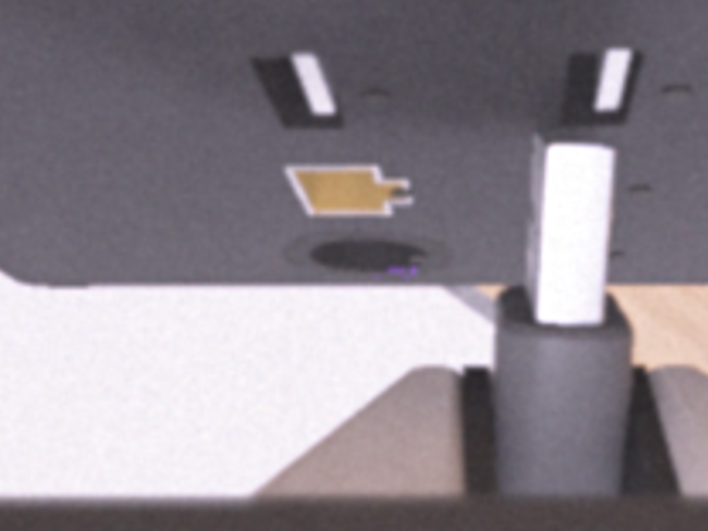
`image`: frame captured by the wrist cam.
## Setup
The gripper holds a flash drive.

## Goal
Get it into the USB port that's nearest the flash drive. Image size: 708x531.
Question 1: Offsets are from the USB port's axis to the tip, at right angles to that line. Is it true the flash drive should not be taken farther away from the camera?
Yes
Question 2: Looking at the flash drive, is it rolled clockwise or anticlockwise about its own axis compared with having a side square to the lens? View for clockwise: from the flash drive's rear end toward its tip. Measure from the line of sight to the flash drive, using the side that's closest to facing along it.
Clockwise
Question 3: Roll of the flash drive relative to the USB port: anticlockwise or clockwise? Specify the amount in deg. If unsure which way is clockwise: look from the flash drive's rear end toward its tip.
Clockwise, 3°
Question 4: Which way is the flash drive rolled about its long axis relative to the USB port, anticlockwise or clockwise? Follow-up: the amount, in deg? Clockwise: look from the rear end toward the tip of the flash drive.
Clockwise, 3°
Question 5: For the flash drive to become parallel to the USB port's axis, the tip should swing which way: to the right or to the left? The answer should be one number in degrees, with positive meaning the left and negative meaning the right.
+4
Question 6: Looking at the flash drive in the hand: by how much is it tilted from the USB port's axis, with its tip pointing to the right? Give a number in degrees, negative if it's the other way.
+4
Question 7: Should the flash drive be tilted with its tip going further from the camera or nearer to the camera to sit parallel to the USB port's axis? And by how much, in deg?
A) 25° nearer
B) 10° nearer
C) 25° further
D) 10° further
C
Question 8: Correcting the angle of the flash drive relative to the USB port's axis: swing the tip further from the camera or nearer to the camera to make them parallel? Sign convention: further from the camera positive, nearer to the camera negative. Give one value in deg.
+25
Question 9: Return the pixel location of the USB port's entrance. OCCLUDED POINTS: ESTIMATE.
[599, 91]
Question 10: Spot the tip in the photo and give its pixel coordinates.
[572, 136]
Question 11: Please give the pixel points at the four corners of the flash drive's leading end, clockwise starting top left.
[534, 128], [594, 130], [616, 145], [547, 143]
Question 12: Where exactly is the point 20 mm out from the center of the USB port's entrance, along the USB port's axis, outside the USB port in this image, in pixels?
[601, 378]
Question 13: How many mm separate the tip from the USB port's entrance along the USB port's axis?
2.7 mm
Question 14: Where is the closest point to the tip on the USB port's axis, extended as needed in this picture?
[599, 129]
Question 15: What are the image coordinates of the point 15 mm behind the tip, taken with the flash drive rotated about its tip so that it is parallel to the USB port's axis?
[573, 348]
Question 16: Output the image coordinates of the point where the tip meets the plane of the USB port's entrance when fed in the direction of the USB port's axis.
[572, 99]
